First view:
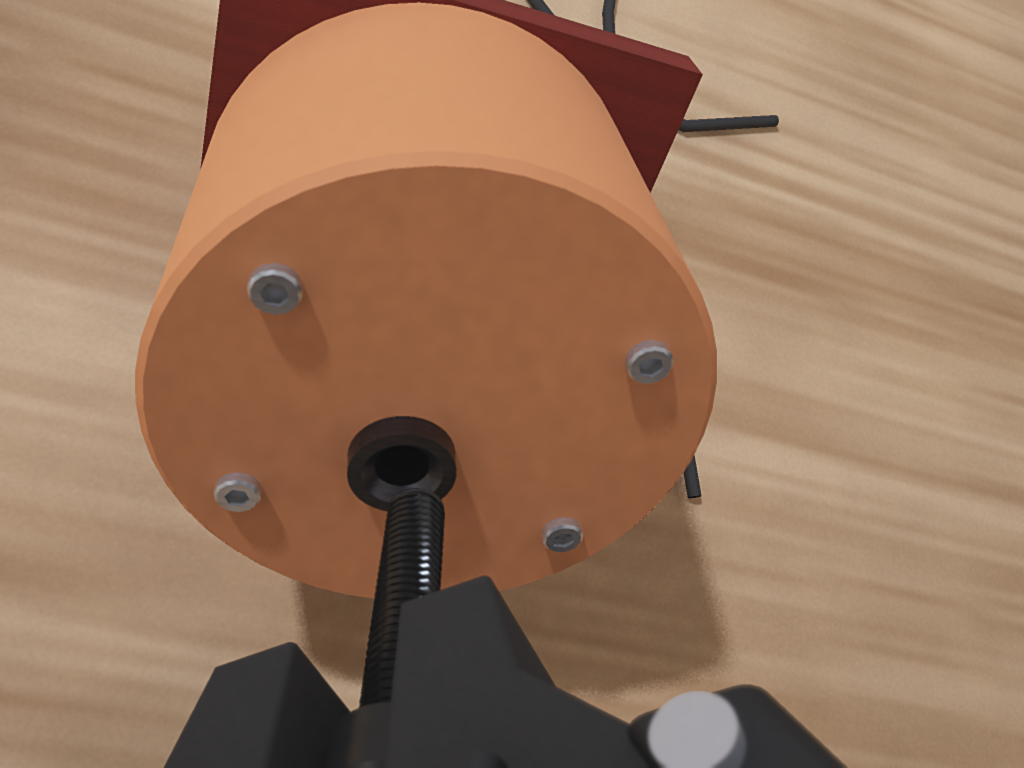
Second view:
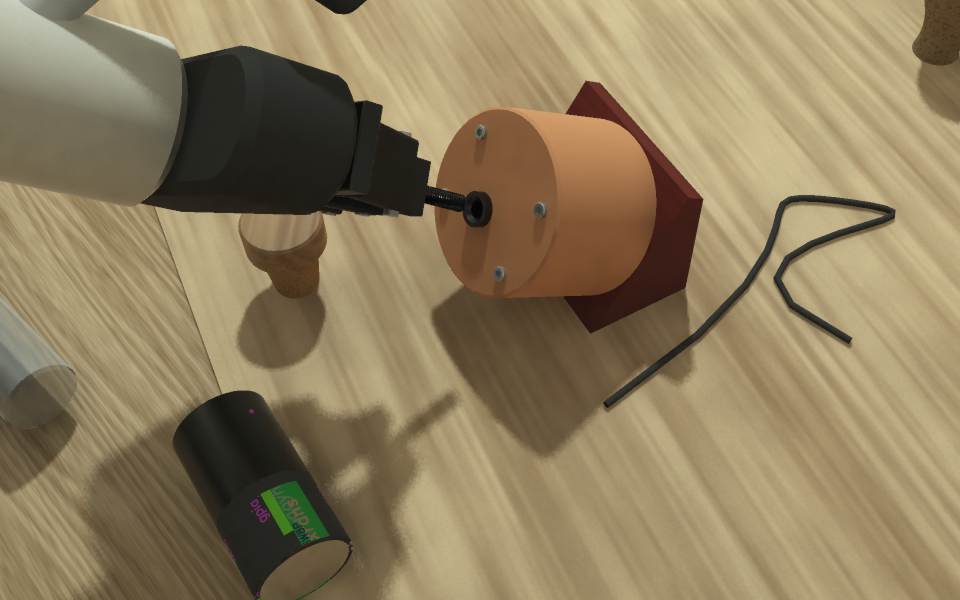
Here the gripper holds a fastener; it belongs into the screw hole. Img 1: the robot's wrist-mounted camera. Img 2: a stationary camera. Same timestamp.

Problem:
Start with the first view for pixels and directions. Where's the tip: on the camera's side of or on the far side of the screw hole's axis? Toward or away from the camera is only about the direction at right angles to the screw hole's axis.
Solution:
camera's side
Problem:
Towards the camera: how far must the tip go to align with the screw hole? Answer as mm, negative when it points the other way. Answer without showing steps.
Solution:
-2.5
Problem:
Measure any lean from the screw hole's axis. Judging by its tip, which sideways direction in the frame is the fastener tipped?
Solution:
Right
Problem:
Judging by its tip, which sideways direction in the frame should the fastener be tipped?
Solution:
Left
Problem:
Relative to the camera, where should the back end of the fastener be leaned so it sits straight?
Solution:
Away from the camera
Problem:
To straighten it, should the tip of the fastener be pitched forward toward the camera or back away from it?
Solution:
The tip should be pitched forward toward the camera.
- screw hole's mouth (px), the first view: (402, 474)
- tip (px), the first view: (416, 509)
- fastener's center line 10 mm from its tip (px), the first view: (409, 577)
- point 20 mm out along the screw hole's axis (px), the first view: (406, 624)
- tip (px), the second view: (461, 203)
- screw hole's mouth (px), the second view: (474, 209)
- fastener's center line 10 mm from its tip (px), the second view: (437, 197)
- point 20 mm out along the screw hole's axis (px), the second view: (427, 207)
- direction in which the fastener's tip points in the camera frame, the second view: [0.76, 0.14, 0.64]
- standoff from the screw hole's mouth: 7.7 mm
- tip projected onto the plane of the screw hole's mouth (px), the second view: (478, 204)
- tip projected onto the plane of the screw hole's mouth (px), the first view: (414, 457)
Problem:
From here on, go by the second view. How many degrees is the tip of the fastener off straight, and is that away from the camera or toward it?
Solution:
2°, toward the camera
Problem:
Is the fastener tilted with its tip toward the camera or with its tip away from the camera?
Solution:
It's tilted 2° with its tip toward the camera.
